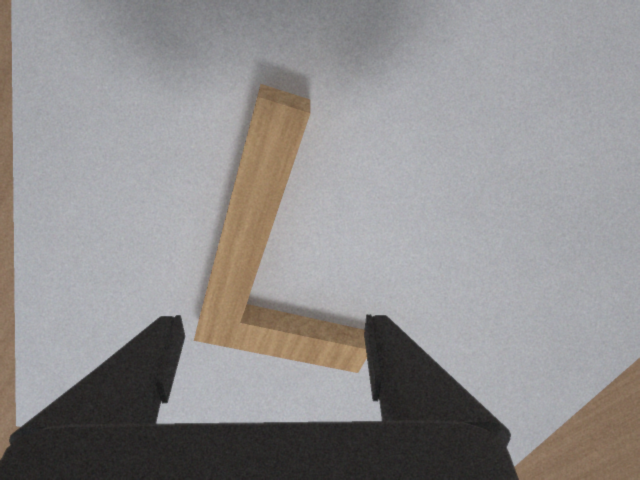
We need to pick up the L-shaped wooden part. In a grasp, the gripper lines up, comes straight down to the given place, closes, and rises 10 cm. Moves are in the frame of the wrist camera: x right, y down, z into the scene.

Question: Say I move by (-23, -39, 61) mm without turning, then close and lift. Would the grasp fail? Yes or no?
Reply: Yes

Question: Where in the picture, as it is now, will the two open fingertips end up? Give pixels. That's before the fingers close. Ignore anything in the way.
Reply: (171, 216) and (302, 216)
